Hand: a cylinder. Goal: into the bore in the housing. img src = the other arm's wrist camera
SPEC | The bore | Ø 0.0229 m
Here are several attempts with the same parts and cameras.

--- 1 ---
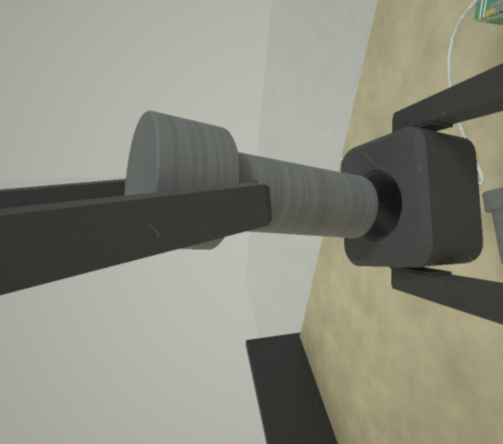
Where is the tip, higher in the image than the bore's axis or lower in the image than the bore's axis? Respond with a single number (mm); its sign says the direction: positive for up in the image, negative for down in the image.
-0.9

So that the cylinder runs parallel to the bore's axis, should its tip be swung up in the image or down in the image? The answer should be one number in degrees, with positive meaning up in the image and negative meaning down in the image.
4

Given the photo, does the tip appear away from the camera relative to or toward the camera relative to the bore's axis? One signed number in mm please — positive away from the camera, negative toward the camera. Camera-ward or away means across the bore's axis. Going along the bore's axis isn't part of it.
1.8

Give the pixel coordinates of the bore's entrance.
(374, 205)

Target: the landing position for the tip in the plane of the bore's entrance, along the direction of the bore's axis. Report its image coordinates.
(370, 207)

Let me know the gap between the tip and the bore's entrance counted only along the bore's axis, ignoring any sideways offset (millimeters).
7.7 mm

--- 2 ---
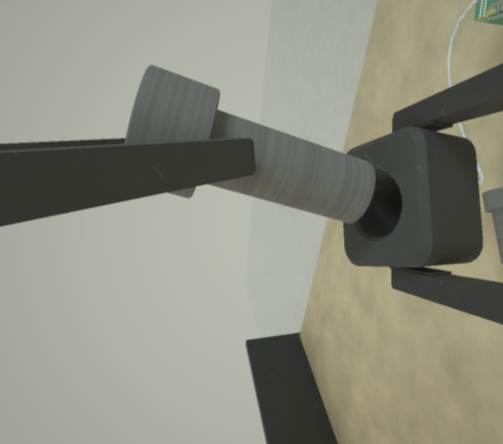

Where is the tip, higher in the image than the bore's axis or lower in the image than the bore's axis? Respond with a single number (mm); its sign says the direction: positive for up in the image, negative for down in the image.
4.2

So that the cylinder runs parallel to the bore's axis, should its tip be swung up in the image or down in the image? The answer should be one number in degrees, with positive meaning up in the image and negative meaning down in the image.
12

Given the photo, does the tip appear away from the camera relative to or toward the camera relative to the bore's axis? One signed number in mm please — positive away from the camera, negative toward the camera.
-0.3

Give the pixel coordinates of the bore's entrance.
(374, 205)

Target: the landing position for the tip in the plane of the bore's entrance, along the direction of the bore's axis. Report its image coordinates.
(375, 193)

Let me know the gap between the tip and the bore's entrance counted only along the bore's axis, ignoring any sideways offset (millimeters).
9.0 mm

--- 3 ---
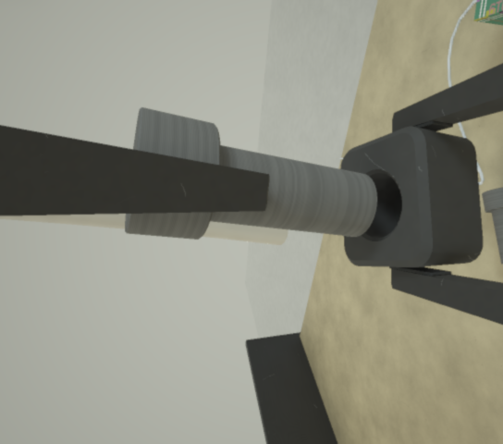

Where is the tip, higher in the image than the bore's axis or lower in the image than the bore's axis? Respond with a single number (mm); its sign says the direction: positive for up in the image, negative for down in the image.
-0.2

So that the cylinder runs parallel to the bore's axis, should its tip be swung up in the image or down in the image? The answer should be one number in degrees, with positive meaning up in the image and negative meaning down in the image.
5

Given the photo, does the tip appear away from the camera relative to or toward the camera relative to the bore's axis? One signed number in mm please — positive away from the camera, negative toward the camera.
0.0

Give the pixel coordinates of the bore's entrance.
(374, 205)

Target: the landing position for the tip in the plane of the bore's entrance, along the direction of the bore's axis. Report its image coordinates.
(374, 206)

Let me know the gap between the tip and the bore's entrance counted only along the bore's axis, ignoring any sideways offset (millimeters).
8.3 mm

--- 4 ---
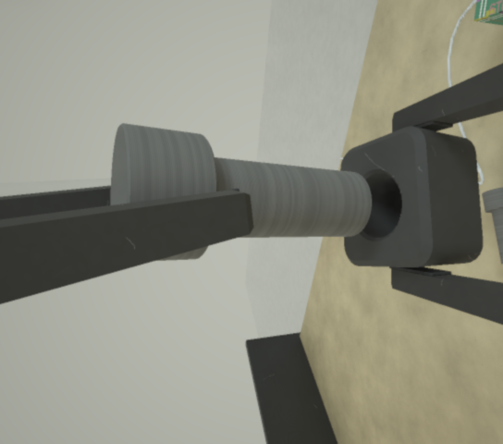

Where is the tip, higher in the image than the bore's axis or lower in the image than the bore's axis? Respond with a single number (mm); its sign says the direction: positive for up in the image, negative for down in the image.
0.0

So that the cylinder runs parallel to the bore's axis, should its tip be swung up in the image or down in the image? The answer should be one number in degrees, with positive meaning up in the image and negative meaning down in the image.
0

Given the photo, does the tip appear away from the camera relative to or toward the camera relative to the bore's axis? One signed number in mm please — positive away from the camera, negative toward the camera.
0.0

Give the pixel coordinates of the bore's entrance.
(374, 205)

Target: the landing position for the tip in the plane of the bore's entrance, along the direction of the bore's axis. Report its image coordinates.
(374, 205)

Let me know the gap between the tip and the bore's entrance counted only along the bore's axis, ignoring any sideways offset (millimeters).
11.7 mm

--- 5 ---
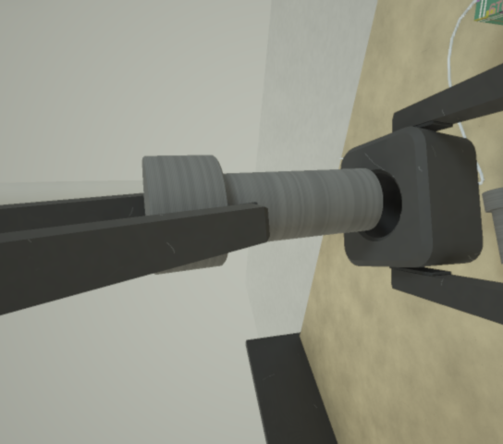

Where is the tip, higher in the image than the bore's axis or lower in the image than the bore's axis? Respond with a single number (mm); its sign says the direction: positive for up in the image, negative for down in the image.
1.9

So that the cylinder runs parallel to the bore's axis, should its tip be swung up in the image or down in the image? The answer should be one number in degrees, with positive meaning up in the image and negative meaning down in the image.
-6

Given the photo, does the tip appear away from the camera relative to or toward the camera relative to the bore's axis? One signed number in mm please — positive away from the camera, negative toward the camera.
1.5

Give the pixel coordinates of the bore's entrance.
(374, 205)

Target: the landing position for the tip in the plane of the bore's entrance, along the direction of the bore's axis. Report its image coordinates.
(371, 200)

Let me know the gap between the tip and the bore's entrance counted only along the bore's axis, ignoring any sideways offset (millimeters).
3.9 mm

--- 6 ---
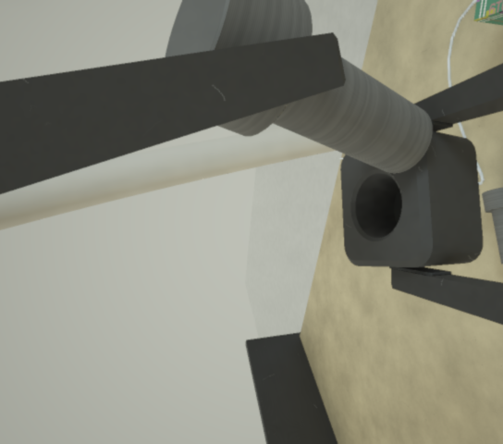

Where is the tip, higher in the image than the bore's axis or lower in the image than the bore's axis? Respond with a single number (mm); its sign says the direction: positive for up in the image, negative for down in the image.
22.3

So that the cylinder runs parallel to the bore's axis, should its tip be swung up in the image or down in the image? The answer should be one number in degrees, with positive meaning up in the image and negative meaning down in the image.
11

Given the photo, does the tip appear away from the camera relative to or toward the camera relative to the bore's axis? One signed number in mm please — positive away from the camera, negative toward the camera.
-10.0

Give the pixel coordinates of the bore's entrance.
(374, 205)

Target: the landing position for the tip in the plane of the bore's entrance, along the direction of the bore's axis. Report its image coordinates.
(406, 141)

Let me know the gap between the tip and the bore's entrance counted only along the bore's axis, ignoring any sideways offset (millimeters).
2.3 mm

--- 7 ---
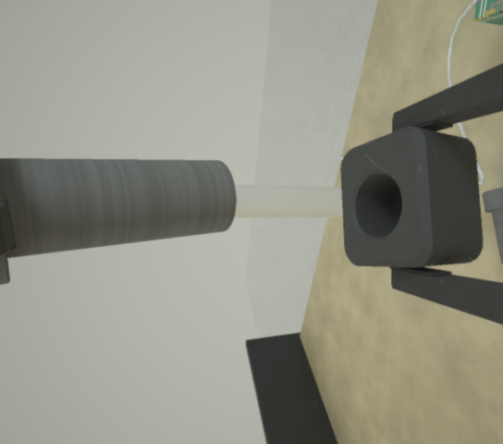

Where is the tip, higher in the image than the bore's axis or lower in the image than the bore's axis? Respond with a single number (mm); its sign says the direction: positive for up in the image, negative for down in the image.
0.5

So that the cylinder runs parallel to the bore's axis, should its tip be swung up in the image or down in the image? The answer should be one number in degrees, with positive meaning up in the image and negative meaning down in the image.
-6

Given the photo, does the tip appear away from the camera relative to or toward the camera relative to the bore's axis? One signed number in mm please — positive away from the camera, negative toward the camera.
11.2

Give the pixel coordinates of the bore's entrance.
(374, 205)

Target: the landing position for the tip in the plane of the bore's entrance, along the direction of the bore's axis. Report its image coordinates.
(353, 203)

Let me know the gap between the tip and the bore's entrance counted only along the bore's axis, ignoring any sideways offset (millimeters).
53.2 mm
